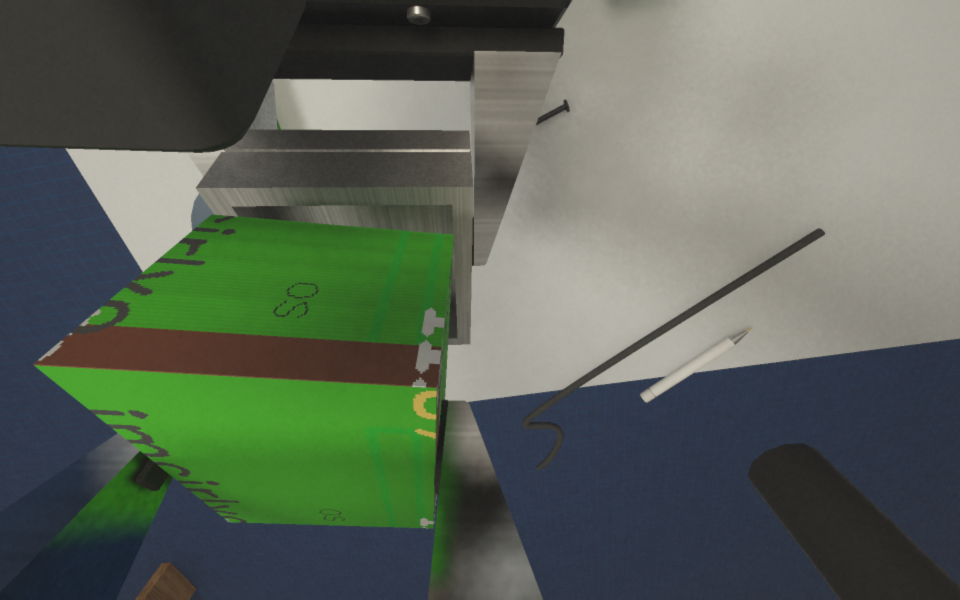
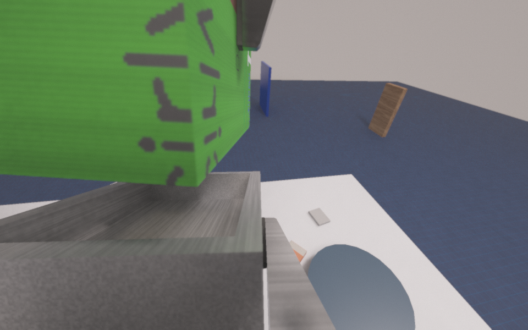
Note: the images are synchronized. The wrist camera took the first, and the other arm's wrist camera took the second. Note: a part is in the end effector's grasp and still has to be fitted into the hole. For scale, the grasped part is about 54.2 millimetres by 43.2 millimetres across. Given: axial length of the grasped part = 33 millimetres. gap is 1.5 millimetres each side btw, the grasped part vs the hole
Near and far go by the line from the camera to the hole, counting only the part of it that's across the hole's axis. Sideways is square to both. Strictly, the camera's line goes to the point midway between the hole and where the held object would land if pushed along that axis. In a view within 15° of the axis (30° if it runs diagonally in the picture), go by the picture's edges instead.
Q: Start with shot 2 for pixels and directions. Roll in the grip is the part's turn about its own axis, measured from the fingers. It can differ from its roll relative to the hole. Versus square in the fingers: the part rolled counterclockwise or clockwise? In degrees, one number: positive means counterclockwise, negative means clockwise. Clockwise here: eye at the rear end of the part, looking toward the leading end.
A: -4

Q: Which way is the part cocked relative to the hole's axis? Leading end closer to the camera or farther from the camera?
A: Farther

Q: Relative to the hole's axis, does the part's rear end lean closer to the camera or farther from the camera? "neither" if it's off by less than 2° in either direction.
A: Closer

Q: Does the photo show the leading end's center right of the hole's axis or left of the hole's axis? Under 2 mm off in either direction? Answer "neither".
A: Left

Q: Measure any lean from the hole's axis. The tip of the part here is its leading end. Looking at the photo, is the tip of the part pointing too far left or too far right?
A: It's pointing too far right.

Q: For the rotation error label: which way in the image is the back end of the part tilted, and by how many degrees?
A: Left, 2°

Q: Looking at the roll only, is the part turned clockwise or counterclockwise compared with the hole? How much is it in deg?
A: 4° clockwise

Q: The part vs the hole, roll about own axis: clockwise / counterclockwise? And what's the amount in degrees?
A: 4° clockwise

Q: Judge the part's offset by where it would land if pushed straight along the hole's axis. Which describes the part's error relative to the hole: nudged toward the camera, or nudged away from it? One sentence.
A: It's nudged toward the camera.

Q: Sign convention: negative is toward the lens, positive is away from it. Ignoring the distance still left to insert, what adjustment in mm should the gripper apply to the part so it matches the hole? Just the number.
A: 6.2
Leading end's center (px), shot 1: (356, 326)
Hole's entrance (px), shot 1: (372, 288)
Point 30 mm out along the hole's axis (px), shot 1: (355, 392)
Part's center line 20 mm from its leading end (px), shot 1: (328, 402)
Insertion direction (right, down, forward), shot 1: [-0.05, -0.80, 0.60]
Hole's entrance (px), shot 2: (172, 191)
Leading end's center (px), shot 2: (155, 136)
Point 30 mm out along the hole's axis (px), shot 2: (163, 90)
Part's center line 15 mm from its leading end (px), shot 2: (146, 74)
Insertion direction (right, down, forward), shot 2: [0.02, 0.99, 0.14]
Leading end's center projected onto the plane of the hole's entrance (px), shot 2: (161, 198)
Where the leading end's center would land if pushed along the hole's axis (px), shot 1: (366, 272)

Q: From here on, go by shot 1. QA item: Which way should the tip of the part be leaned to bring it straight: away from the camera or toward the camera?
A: The tip should be leaned 10° toward the camera.

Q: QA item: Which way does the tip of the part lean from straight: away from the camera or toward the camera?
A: The tip leans 10° away from the camera.

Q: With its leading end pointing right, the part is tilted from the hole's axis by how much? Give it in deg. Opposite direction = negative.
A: 7
